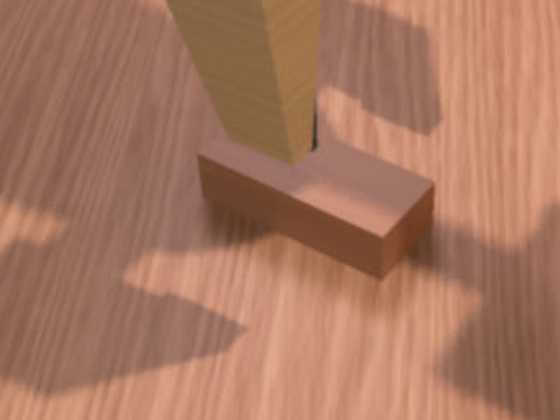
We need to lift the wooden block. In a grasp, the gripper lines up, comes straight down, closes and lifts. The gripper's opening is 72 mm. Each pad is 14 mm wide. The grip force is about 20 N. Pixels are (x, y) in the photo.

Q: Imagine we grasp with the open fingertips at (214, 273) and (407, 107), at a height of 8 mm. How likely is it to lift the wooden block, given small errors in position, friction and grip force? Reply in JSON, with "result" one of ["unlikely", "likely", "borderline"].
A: {"result": "likely"}
